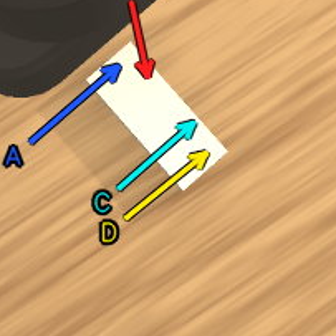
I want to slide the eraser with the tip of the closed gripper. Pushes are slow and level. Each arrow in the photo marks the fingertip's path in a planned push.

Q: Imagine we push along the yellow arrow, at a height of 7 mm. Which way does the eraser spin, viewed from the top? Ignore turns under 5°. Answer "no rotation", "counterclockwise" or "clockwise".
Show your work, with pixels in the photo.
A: The push goes from (126, 217) to (205, 153).
In the photo, it goes mostly right.
The center of mass is at (156, 117).
The push's line passes below the center of mass.
Pushing right, below the center of mass, turns it counterclockwise.
Answer: counterclockwise
